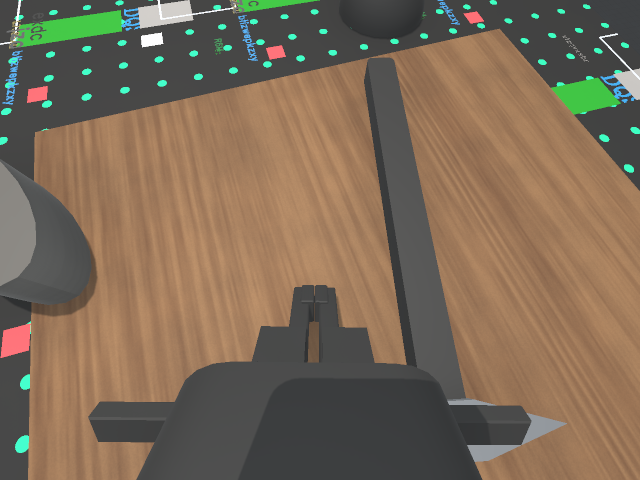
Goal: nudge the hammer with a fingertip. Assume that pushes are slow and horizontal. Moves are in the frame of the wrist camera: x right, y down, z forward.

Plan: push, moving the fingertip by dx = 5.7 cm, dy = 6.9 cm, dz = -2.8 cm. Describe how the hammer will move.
It slides, and turns counterclockwise by about 40° (seen from above).
